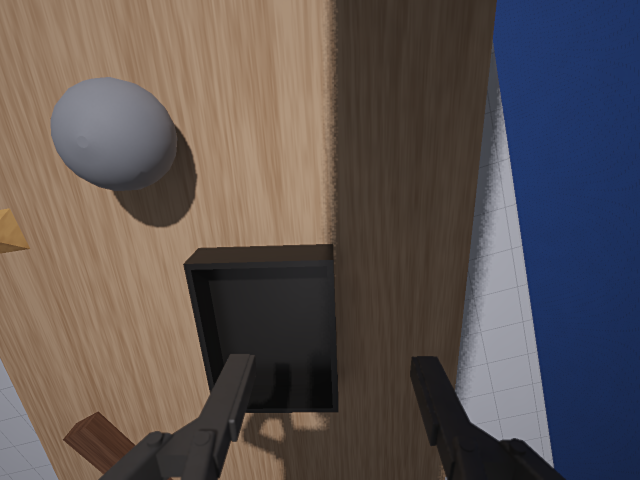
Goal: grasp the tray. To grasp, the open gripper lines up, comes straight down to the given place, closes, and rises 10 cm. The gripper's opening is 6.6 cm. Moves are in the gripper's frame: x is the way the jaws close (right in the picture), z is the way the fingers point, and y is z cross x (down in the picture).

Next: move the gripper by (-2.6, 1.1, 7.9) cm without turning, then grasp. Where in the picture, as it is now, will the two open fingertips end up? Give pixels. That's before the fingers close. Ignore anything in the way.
(243, 294) and (343, 294)

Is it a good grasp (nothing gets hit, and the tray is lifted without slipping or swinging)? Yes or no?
Yes
